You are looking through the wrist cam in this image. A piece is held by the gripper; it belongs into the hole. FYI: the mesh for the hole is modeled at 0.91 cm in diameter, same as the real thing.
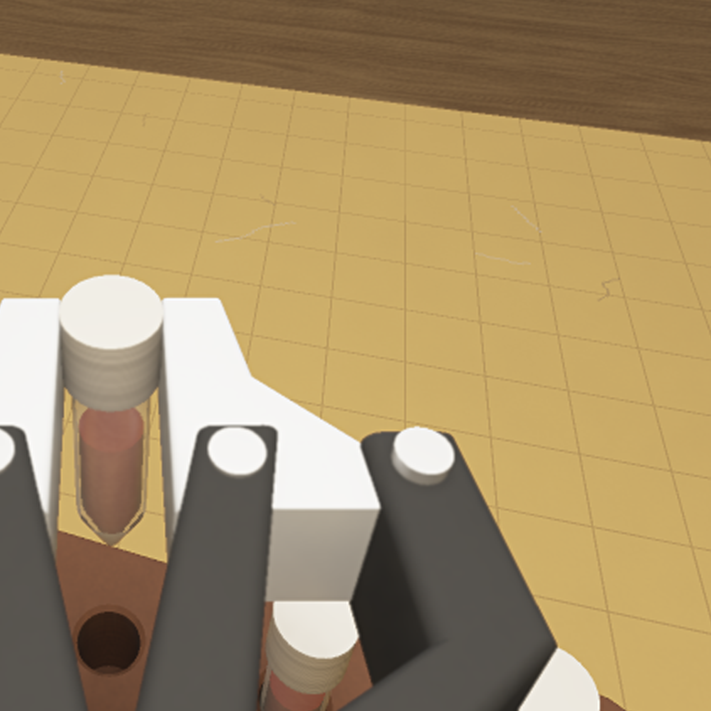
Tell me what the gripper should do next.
Move the piece 0.5 mm towards the camera. Then push it straight in.
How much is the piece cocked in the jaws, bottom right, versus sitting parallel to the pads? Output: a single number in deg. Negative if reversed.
0
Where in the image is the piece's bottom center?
(111, 538)
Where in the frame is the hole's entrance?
(108, 639)
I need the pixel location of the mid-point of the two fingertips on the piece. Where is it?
(111, 348)
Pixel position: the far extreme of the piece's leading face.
(111, 530)
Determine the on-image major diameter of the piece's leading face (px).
17 px
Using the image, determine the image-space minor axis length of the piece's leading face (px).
15 px
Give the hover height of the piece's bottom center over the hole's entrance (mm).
24.9 mm
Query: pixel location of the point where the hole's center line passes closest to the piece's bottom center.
(108, 541)
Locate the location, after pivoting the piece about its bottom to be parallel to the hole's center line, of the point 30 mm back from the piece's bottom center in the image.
(111, 378)
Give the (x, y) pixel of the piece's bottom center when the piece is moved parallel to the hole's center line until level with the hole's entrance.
(111, 635)
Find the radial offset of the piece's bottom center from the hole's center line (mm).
0.6 mm
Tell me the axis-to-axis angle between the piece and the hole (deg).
0 degrees
